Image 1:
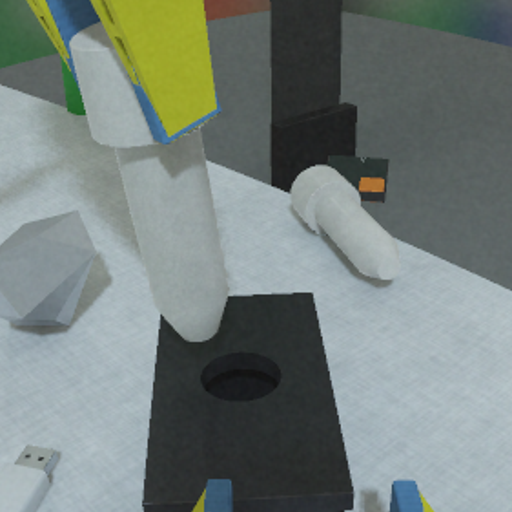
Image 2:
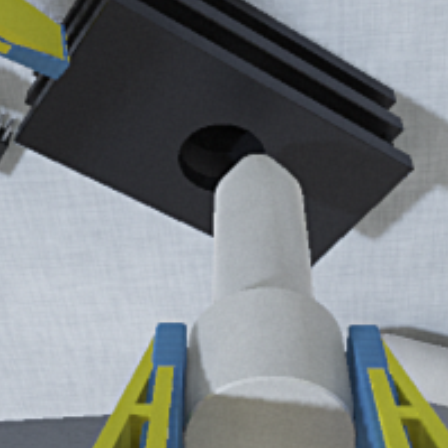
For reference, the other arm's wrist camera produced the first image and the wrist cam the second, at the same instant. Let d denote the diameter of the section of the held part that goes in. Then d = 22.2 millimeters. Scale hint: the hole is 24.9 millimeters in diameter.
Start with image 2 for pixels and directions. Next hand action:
Tilt the held part's back end 8 degrees further from the camera, pivoting on its tip. Shift the held part 9 mm to the left and 8 mm further from the camera. Then slide it straight in.
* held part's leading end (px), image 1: (199, 329)
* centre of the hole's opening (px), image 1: (240, 375)
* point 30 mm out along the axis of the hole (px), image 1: (236, 291)
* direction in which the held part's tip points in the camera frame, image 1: [0.11, 0.74, 0.67]
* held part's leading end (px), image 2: (257, 172)
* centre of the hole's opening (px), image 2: (222, 159)
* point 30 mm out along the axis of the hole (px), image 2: (222, 231)
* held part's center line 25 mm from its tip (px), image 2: (259, 226)
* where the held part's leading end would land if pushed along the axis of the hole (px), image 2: (255, 137)
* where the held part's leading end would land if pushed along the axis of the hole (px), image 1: (203, 371)
